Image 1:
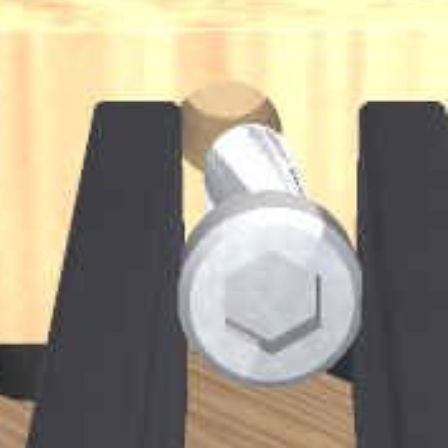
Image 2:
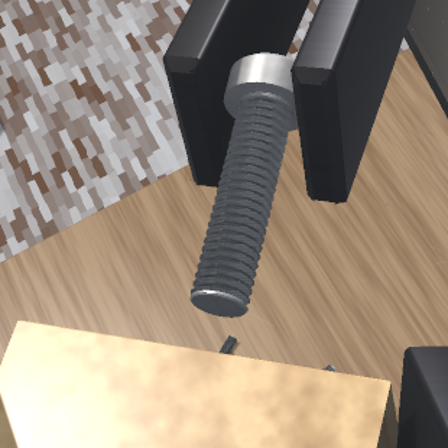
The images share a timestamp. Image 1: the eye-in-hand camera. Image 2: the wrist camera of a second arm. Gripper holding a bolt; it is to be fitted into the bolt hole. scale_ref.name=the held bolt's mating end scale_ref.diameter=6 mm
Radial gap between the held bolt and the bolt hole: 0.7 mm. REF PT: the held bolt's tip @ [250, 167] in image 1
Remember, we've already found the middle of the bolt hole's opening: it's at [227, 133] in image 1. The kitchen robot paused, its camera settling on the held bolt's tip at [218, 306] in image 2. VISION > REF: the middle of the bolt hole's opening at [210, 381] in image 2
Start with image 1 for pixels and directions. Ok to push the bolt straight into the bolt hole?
Not yet. Swing the bolt's tail end 4.0° away from the viewer, pivoting on its tip. Move the bolt 1.4 mm to the left. Then push it straight in.
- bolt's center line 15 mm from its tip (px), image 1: [260, 233]
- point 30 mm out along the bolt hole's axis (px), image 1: [228, 303]
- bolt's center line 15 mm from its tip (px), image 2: [250, 173]
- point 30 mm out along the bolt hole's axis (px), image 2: [286, 125]
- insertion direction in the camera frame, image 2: [-0.28, 0.88, -0.39]
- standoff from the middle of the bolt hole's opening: 7.8 mm
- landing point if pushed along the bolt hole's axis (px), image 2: [196, 378]
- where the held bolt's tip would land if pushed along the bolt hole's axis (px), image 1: [248, 131]

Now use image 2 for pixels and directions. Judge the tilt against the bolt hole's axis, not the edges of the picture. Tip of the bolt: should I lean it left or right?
Left.

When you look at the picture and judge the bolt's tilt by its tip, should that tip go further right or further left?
The tip should go further left.
